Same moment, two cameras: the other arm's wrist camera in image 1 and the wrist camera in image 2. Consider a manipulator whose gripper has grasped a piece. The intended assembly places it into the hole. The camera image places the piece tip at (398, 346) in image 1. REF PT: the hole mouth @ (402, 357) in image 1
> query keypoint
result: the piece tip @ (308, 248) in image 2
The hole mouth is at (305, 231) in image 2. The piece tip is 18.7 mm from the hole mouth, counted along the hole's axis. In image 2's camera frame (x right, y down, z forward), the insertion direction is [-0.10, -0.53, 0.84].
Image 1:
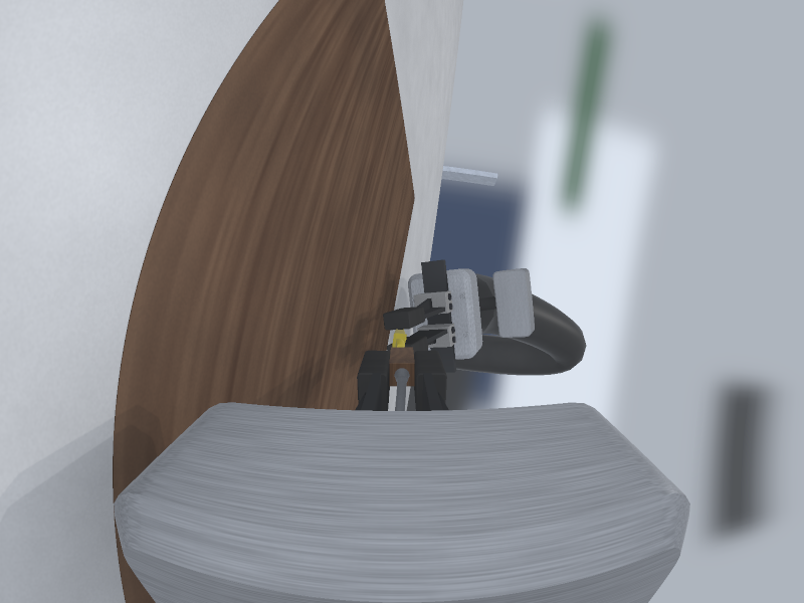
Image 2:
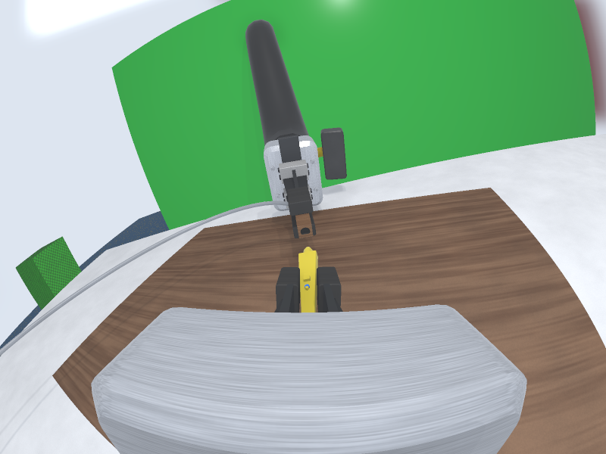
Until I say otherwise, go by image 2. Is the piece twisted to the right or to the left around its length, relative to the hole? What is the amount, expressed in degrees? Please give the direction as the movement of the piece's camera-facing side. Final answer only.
left, 7 degrees
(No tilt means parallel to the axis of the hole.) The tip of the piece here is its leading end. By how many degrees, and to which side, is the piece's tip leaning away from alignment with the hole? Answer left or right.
6 degrees, right
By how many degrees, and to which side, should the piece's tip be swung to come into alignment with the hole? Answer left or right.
6 degrees, left
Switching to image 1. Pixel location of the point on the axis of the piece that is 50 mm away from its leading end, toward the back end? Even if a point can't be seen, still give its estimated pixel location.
(399, 332)
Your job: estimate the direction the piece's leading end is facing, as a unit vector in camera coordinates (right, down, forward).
[0.00, 0.06, -1.00]
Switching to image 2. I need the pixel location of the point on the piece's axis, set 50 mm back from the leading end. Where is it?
(308, 303)
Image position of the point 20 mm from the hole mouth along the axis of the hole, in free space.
(308, 247)
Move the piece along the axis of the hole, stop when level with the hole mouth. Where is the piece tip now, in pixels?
(305, 233)
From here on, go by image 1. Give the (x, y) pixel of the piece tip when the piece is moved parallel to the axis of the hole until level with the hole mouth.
(398, 357)
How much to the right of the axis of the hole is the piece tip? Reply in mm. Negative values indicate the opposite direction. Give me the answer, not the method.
-1.8
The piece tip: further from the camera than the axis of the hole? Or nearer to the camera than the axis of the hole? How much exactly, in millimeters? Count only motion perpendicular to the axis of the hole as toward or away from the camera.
further, 0.3 mm
